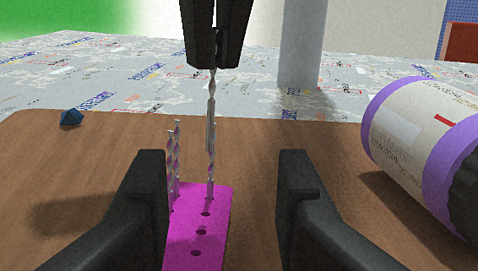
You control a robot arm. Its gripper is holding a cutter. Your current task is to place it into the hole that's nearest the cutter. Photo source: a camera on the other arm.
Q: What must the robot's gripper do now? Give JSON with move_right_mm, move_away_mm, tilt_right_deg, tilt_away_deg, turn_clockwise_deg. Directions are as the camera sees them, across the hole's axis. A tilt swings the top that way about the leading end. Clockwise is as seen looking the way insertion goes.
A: {"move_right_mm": -0.1, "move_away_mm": -0.4, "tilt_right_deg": 0, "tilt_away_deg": 0, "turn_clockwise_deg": 0}
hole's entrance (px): x=205, y=214
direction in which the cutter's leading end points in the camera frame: [-0.06, 0.92, 0.38]
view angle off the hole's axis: 62.7°
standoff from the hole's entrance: 28.9 mm
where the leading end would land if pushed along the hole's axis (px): x=205, y=213
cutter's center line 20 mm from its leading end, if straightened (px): x=211, y=104
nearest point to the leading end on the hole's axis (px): x=208, y=151
